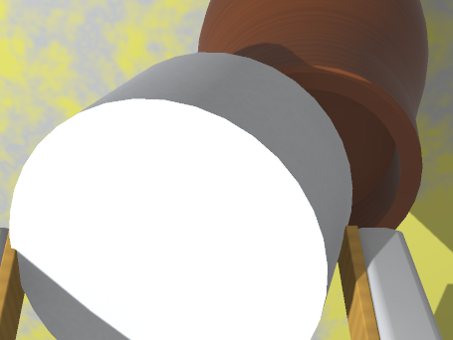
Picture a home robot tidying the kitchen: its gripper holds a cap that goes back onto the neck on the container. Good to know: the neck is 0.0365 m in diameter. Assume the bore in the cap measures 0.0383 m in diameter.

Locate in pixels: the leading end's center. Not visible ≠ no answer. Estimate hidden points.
(216, 190)
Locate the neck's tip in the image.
(303, 177)
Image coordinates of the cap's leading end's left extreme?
(91, 165)
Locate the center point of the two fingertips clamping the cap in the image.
(184, 243)
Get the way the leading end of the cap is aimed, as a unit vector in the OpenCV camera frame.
[0.28, -0.46, 0.84]
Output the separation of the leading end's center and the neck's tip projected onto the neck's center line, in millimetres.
6.0
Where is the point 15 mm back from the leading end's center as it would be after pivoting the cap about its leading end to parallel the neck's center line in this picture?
(203, 246)
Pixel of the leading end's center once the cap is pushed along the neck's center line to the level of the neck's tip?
(220, 170)
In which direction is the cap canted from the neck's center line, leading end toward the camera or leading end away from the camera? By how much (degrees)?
10° away
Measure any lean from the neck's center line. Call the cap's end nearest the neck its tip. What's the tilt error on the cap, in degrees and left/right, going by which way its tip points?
9° right
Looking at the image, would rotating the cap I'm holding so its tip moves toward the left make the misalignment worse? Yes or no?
No
